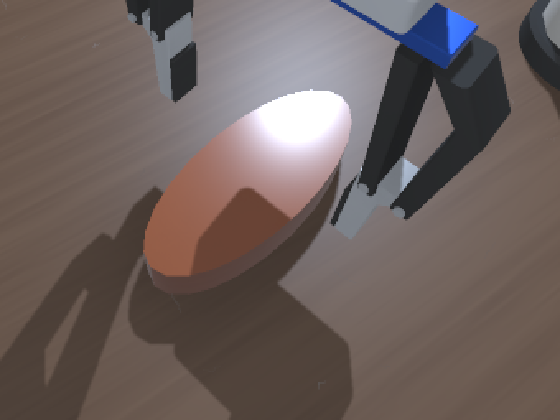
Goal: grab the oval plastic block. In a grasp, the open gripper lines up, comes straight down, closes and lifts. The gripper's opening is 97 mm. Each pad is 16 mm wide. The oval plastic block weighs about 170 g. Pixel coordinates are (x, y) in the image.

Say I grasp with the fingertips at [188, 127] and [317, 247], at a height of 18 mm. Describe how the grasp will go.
It's held firmly, and lifts cleanly.
